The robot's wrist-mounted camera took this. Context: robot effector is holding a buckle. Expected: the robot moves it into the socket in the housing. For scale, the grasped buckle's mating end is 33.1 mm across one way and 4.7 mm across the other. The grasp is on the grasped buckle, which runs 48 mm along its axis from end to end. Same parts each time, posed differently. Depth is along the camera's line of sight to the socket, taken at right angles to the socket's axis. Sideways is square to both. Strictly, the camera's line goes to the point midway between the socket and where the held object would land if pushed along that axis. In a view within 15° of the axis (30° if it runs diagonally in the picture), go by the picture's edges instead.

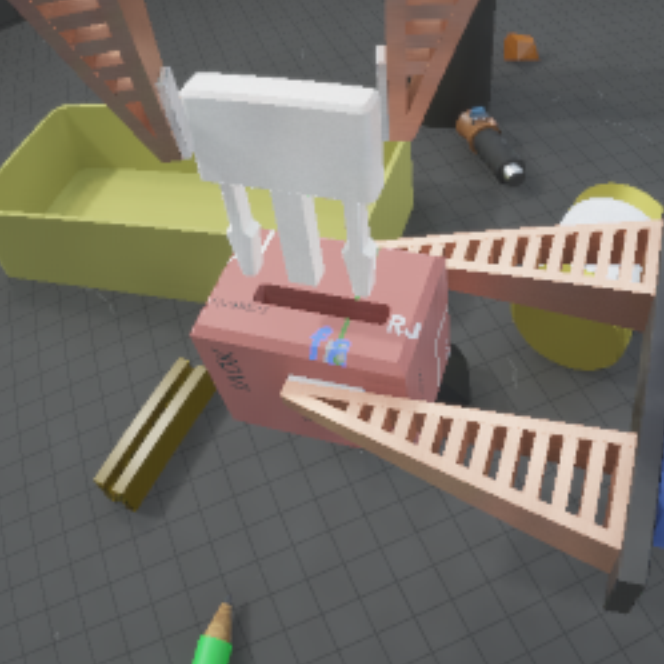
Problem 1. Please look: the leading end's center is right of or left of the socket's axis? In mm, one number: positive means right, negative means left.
-1
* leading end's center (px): [306, 278]

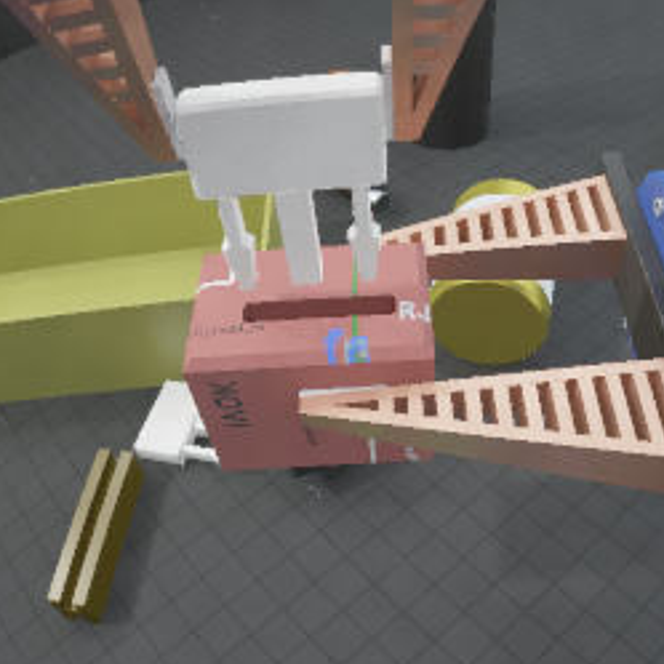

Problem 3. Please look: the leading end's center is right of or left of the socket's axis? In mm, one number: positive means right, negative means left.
-1
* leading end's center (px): [308, 278]

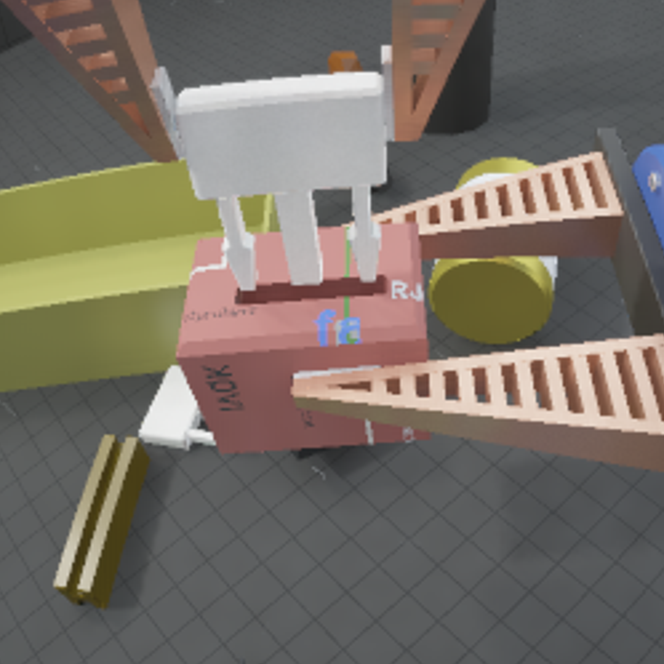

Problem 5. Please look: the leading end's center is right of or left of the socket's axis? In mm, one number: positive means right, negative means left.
0
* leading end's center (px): [308, 278]

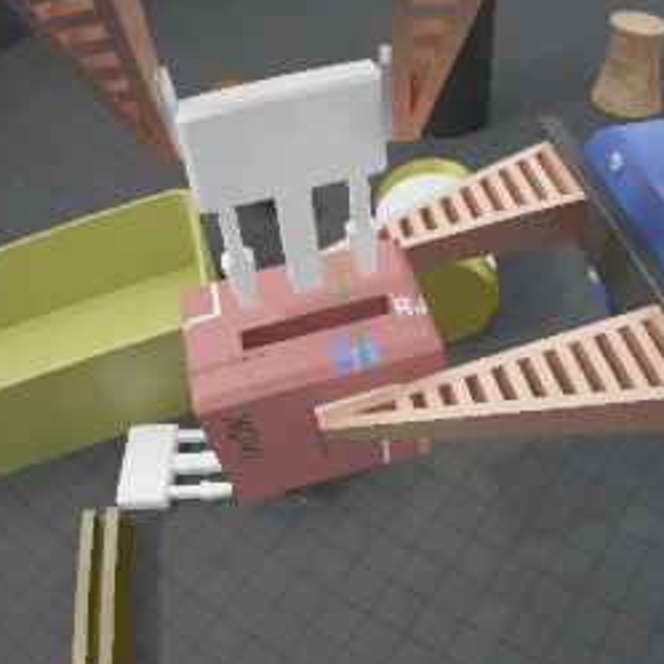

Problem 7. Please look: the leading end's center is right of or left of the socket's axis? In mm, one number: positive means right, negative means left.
0
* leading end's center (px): [307, 284]
